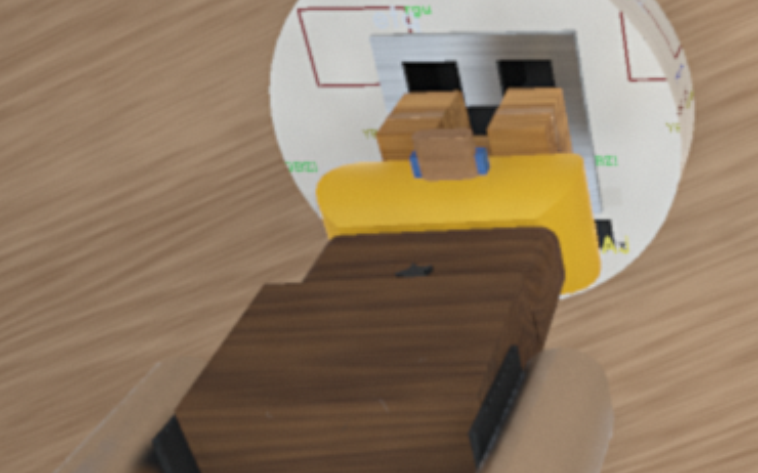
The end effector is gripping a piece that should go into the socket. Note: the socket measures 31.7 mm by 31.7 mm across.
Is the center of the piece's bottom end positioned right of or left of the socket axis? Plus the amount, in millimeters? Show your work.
Tip at (499, 155), socket at (489, 129)
Gap along the axis ≈ 19.2 mm
Pushed straight in, it lands at (523, 119)
Its miss has a component of 35.6 px right
Scale that way ≈ 4.46 px/mm
Offset = 35.6 / 4.46 = 8.0 mm
Answer: 8.0 mm right
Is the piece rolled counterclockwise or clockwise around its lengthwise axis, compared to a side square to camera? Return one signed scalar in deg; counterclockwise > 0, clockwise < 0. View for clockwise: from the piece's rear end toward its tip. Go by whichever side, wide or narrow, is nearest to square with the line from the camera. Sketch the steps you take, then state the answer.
Across its tip, its midline runs from (427, 158) to (571, 152)
Square to the camera, that would run from (430, 124) to (566, 185)
So it's rolled about 32° counterclockwise
Answer: 32
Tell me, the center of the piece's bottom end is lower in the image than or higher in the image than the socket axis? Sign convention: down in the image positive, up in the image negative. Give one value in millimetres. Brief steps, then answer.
Tip at (499, 155), socket at (489, 129)
Gap along the axis ≈ 19.2 mm
Pushed straight in, it lands at (523, 119)
Its miss has a component of 9.1 px up in the image
Scale that way ≈ 4.16 px/mm
Offset = 9.1 / 4.16 = 2.2 mm
Answer: -2.2
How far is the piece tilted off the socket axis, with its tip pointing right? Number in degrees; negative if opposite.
-3
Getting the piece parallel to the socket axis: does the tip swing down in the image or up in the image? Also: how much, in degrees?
3° down
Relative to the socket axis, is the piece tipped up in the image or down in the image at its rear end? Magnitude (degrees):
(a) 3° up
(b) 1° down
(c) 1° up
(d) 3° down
d
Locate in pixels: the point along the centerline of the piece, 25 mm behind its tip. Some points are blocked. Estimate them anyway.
(470, 216)
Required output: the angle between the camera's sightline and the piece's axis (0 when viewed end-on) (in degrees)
31
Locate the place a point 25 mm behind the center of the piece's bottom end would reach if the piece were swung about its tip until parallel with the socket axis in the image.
(462, 210)
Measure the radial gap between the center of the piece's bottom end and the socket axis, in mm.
8.3
